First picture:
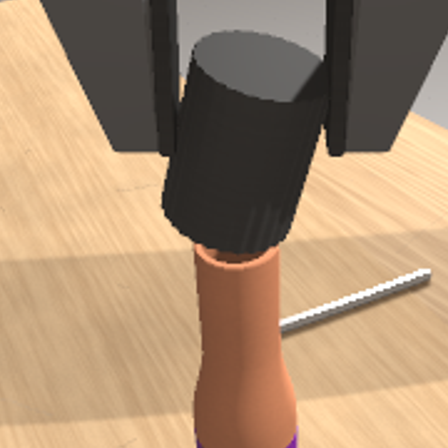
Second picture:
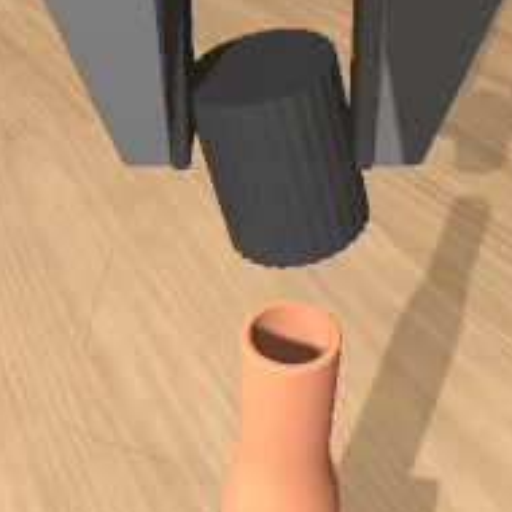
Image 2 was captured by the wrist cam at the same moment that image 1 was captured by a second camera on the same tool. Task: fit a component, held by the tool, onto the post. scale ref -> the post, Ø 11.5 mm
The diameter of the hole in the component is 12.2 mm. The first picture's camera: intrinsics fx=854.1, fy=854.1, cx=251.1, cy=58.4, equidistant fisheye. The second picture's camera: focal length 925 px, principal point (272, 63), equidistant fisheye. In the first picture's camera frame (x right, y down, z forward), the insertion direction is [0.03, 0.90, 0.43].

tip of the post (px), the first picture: (236, 241)
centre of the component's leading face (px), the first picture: (226, 210)
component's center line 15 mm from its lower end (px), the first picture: (254, 104)
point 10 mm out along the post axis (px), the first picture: (232, 179)
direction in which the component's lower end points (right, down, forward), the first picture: [-0.22, 0.87, 0.44]
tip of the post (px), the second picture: (290, 334)
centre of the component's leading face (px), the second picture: (299, 221)
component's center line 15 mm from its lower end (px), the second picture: (269, 108)
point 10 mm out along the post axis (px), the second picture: (295, 268)
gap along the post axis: 10.4 mm
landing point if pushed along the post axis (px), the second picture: (295, 289)
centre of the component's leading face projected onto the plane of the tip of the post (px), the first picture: (230, 277)

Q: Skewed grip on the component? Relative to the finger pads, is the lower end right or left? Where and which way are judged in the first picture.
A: left

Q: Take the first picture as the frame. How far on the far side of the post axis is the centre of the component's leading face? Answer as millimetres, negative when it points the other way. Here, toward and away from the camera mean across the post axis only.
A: -7.4

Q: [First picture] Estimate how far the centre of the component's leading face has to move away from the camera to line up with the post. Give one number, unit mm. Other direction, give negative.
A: 7.4

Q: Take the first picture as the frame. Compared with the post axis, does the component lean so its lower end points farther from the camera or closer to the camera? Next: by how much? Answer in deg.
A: 2° farther

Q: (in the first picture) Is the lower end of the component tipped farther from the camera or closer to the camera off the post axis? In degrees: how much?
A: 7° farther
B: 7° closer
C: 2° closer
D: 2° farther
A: D

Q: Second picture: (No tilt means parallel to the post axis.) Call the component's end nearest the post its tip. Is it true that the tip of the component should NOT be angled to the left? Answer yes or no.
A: no

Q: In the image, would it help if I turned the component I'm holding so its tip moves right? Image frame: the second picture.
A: No
